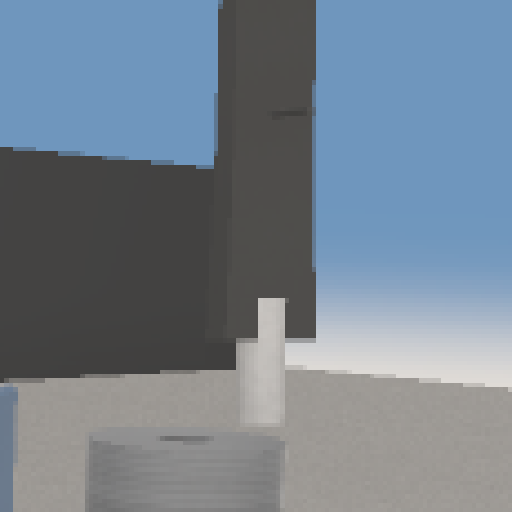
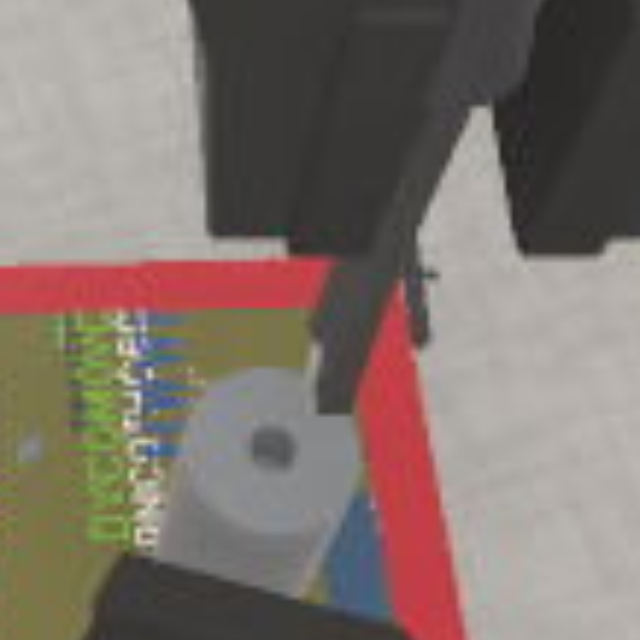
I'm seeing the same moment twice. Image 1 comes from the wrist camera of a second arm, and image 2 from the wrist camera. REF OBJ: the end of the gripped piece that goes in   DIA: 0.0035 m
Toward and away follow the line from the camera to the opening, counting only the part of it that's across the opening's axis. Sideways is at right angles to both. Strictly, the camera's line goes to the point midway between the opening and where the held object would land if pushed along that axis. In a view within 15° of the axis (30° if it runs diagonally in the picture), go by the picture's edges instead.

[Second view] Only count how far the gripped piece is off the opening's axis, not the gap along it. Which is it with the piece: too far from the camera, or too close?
Too far from the camera, 5.0 mm.
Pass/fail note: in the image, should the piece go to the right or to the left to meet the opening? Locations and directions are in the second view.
To the left
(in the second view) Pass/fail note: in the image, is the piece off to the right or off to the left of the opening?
Off to the right
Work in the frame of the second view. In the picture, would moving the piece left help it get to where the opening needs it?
Yes
